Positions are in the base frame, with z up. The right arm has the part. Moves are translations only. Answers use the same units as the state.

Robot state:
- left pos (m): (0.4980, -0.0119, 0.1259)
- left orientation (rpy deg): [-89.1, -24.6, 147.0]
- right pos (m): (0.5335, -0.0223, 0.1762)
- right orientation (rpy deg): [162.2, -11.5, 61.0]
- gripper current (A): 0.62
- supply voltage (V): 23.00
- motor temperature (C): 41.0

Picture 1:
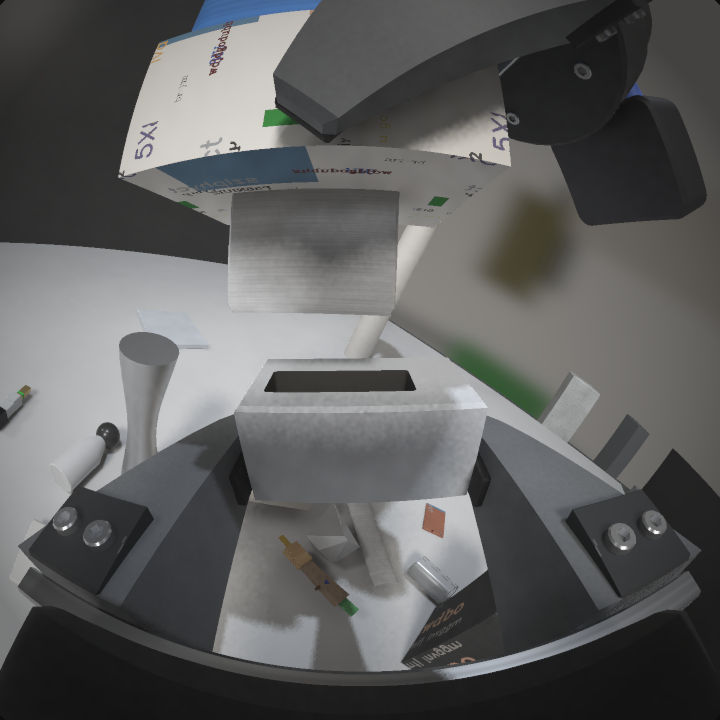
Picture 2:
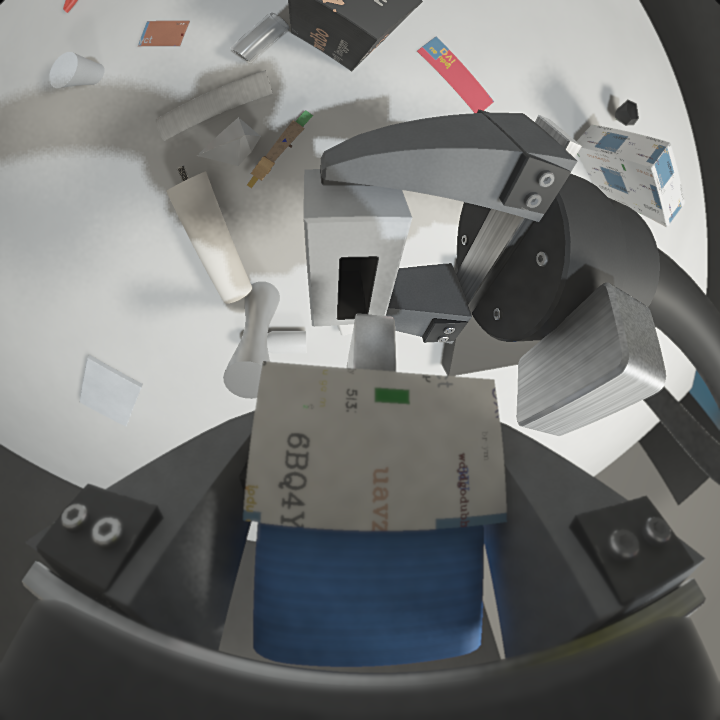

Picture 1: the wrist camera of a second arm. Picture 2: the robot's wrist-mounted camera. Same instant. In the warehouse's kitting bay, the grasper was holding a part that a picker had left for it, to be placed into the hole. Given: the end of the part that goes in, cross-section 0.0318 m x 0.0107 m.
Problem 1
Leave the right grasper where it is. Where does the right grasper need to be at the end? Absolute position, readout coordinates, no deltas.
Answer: (0.5335, -0.0223, 0.1762)
